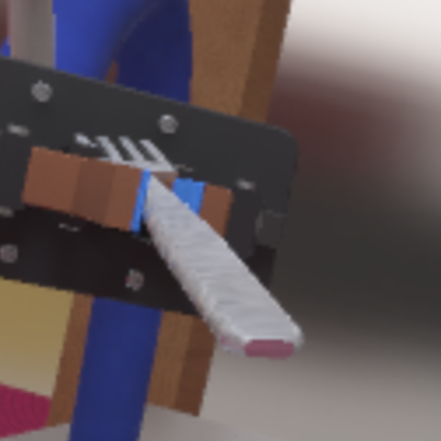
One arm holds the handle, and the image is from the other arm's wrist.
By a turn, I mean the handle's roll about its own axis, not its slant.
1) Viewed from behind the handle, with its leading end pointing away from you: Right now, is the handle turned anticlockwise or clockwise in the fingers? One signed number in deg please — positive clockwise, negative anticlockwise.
10
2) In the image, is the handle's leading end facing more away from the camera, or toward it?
Toward
